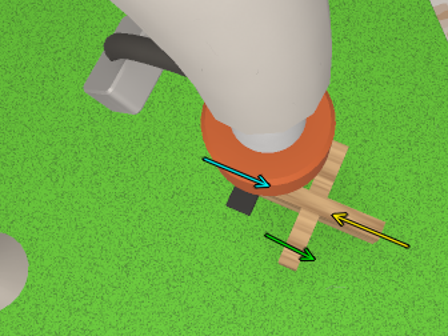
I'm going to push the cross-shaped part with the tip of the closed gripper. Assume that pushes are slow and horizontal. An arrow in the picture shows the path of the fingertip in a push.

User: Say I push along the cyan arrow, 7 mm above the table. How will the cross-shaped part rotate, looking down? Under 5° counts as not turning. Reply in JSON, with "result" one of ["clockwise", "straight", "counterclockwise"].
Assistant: {"result": "straight"}
